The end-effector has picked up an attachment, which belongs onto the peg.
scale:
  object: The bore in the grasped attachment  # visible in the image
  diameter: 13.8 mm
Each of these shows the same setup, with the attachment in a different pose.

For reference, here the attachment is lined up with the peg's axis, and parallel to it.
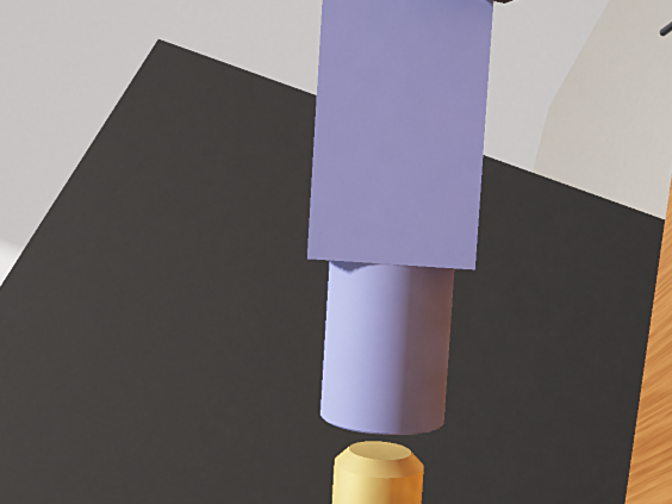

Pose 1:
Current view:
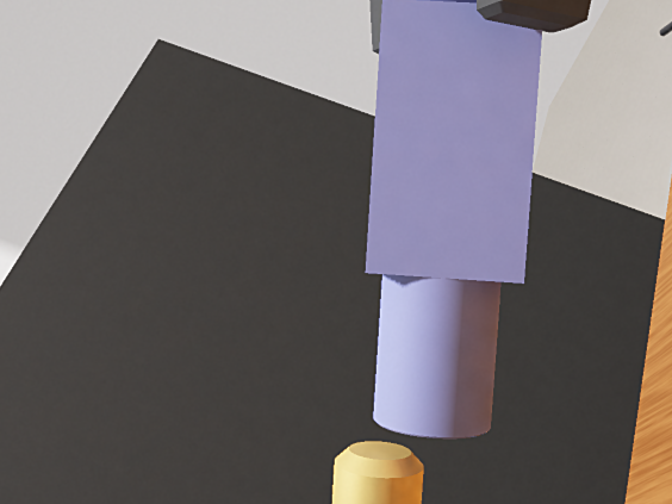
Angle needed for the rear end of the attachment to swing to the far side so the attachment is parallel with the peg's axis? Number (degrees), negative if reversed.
0.0
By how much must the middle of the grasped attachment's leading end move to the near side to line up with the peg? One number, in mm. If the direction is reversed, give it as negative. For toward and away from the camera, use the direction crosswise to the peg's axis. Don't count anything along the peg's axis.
+7.2
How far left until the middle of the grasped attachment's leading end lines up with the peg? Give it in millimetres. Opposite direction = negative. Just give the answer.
+7.7
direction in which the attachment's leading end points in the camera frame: [-0.06, 1.00, 0.05]

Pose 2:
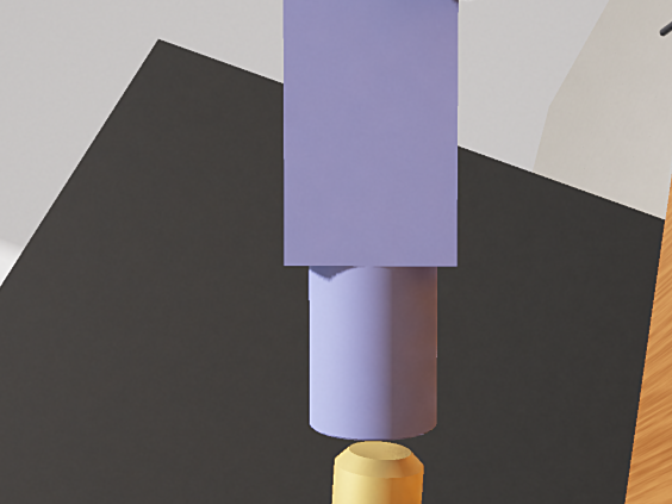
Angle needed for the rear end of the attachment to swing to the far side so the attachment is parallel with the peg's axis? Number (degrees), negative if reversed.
+0.2
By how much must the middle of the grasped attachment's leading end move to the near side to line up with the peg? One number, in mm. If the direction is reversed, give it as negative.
-2.7
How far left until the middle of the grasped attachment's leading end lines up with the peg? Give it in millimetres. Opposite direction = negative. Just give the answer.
-1.3
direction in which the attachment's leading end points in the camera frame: [0.00, 1.00, 0.05]

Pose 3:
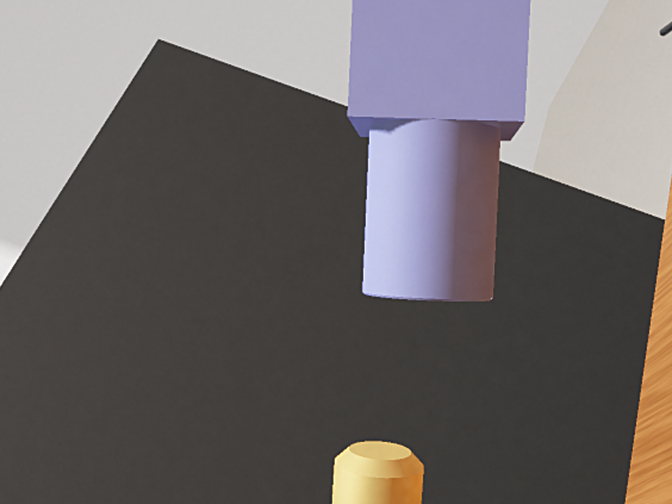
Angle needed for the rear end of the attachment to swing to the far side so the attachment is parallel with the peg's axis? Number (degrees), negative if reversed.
-1.6
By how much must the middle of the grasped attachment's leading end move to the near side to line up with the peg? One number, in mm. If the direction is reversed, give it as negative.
-4.6
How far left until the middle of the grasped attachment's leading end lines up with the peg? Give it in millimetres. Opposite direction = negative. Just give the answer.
+5.5
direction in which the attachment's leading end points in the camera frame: [-0.04, 1.00, 0.02]

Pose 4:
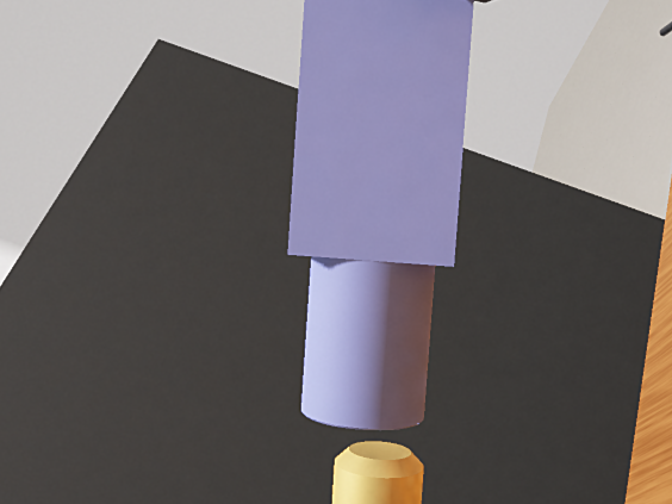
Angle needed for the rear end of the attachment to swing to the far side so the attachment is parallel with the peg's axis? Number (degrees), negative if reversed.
-0.2
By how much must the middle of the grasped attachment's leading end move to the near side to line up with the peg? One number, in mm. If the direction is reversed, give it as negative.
+0.7
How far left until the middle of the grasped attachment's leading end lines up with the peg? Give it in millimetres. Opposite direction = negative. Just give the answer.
-3.0
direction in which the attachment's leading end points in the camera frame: [-0.07, 1.00, 0.05]

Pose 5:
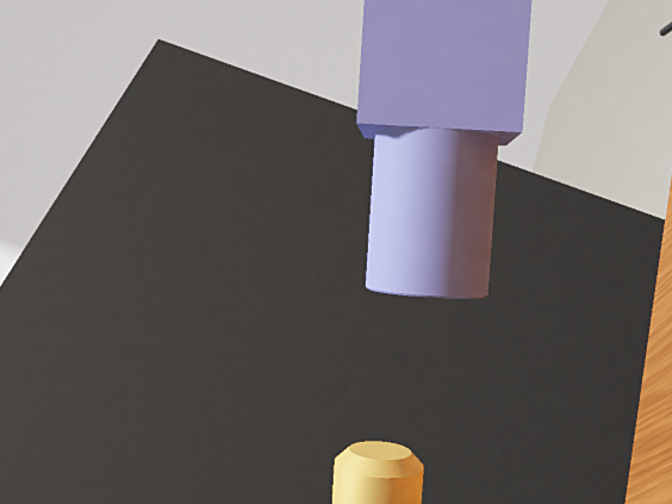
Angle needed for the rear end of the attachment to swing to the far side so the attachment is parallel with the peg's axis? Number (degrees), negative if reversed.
0.0
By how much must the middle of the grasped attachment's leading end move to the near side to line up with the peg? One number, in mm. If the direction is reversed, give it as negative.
+2.9
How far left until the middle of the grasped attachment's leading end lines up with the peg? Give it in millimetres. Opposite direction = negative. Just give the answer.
+5.4
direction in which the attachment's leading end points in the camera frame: [-0.06, 1.00, 0.05]

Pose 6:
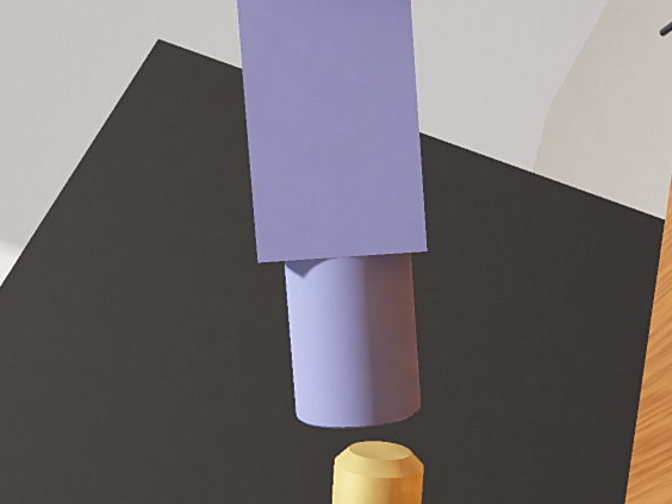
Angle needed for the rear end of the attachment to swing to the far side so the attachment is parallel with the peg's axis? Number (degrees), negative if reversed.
+1.4
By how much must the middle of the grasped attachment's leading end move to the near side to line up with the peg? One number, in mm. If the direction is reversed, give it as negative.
-0.8
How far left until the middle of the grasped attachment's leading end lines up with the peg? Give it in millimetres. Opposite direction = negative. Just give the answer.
-3.5
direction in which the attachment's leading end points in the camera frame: [0.07, 0.99, 0.07]

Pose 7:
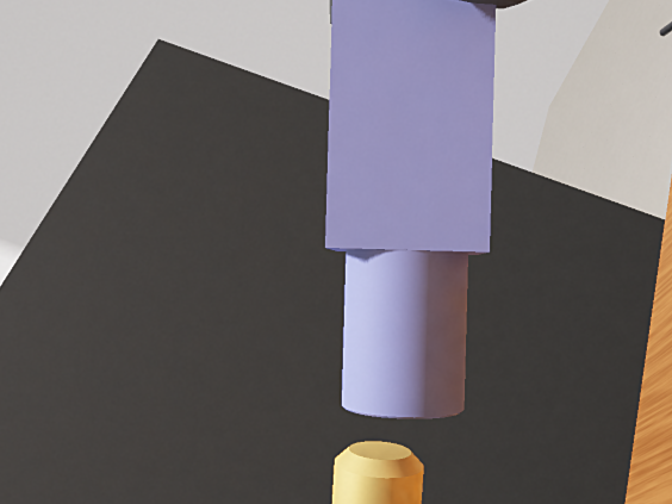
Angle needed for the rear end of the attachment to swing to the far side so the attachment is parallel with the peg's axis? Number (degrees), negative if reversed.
-3.4
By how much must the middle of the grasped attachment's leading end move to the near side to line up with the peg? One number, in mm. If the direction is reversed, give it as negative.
+1.5
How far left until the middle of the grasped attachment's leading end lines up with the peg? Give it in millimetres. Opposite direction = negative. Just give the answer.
+3.0
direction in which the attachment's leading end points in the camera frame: [-0.03, 1.00, -0.01]
